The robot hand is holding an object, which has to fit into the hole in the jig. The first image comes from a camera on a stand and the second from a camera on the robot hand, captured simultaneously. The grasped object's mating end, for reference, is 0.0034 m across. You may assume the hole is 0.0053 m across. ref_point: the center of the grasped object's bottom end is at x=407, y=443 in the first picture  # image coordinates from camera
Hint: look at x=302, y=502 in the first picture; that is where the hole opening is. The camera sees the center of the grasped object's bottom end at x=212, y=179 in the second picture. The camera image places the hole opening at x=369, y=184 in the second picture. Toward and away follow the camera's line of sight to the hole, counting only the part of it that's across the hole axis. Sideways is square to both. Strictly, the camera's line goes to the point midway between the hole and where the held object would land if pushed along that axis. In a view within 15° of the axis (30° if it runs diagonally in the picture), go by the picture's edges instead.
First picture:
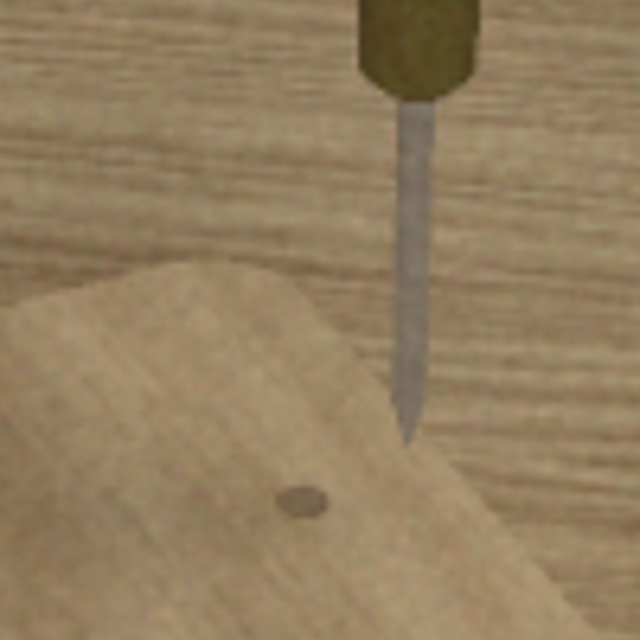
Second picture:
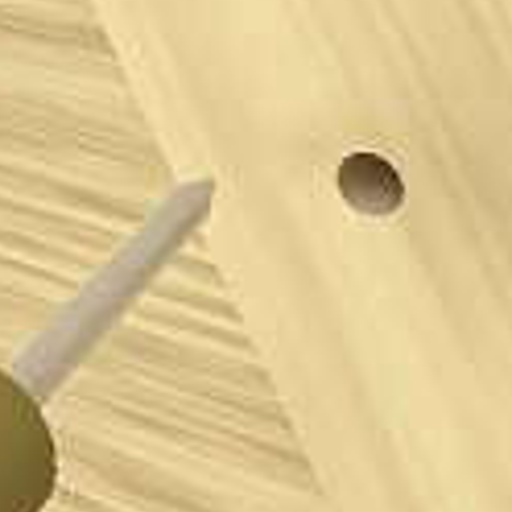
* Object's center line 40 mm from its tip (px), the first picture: x=416, y=71
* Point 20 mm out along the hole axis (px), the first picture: x=304, y=325
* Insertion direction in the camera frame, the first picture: [-0.05, 0.66, 0.75]
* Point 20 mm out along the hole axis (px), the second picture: x=287, y=296
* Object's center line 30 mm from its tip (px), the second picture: x=51, y=356
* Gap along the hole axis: 8.2 mm
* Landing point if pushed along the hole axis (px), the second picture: x=248, y=140
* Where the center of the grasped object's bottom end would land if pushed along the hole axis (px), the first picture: x=405, y=514
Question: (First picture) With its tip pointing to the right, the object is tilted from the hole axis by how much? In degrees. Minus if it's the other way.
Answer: 0
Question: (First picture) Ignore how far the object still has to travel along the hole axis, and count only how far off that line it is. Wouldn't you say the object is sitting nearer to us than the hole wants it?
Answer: Yes
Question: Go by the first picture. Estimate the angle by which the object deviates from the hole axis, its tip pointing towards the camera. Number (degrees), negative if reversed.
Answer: 0
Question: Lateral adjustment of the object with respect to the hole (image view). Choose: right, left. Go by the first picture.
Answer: Left
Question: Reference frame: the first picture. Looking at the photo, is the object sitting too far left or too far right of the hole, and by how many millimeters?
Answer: Too far right, 9.9 mm
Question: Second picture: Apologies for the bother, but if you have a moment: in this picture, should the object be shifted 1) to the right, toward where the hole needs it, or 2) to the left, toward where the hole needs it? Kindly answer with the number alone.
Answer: 1
